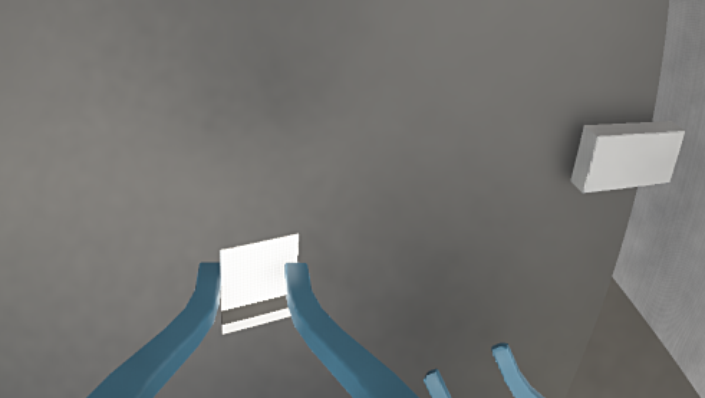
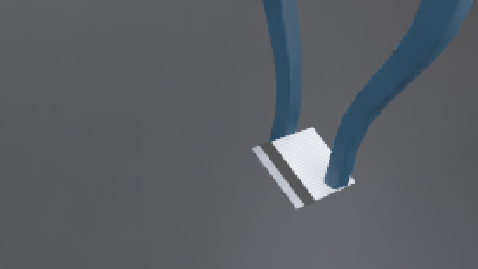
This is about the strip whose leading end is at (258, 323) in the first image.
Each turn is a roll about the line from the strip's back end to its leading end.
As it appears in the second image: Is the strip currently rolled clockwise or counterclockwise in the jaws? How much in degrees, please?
Clockwise, 25°
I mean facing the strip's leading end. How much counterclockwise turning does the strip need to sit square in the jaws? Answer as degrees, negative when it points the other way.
25
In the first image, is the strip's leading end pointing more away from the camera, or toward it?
Away
